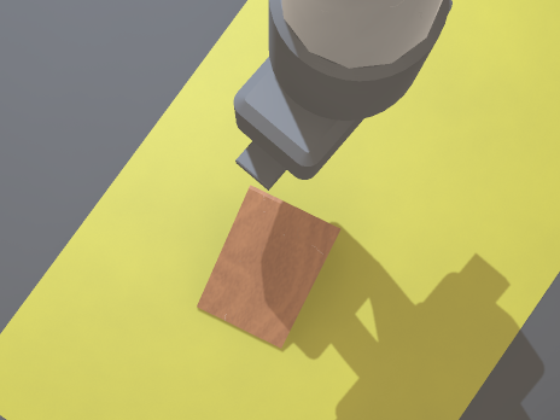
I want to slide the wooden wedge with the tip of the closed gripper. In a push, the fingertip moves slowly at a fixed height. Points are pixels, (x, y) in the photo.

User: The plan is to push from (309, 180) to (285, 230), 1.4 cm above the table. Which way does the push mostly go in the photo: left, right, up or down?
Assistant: down

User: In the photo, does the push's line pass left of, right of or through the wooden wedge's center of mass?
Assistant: Through it

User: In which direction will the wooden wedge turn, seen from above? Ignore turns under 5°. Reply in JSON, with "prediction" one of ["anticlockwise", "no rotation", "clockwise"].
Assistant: {"prediction": "no rotation"}
